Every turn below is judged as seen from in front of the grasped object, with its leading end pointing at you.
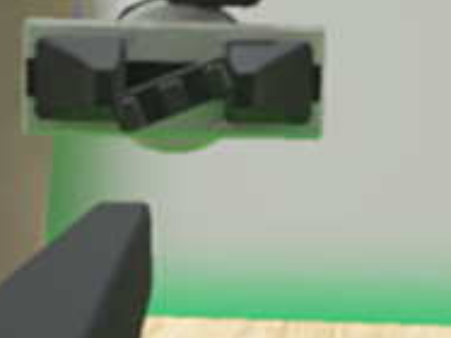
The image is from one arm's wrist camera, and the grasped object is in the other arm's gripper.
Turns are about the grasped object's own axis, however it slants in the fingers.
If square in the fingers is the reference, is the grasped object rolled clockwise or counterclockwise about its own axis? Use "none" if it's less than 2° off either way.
counterclockwise

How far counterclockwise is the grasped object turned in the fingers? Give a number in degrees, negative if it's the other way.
23

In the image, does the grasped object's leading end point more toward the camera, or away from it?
toward
